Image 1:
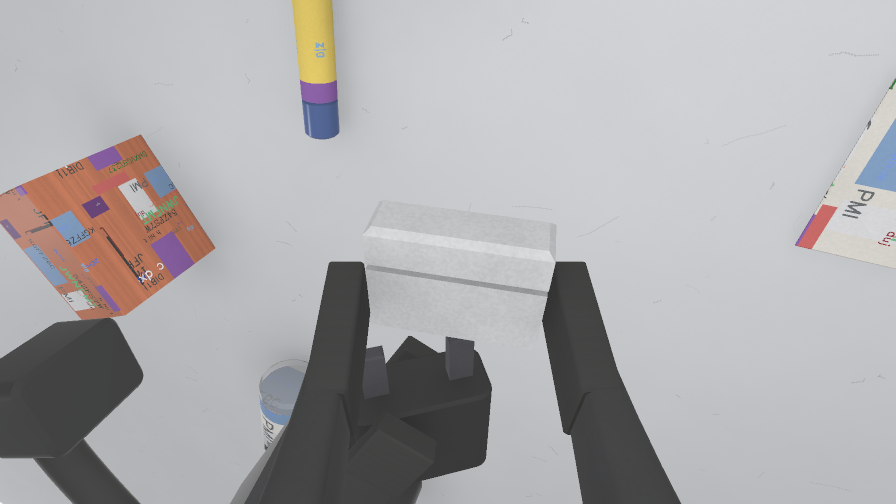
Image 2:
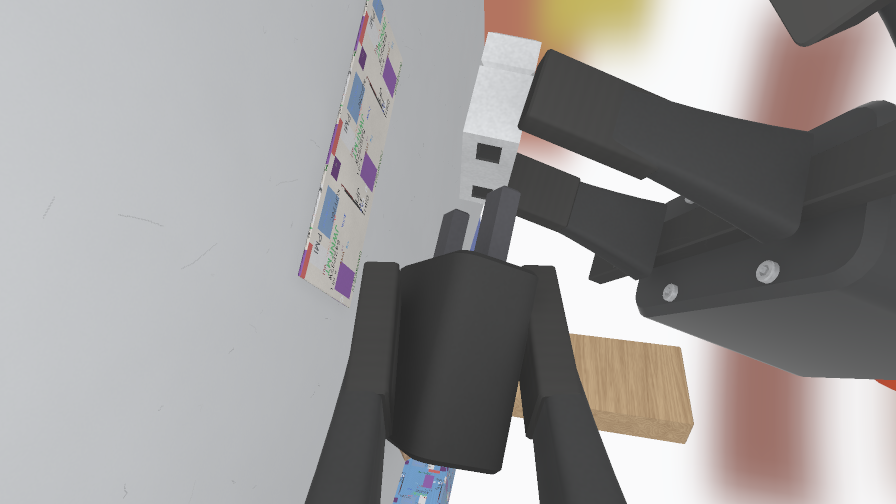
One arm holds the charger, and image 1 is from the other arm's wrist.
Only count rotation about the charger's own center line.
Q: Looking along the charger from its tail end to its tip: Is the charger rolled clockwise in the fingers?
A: Yes

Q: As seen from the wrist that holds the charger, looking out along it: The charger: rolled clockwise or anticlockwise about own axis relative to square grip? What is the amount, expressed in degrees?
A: Clockwise, 22°

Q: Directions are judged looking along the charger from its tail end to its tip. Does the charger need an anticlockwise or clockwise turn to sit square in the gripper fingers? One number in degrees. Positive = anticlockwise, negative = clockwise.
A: 22

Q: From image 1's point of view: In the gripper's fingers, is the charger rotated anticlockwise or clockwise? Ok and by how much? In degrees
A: Anticlockwise, 22°
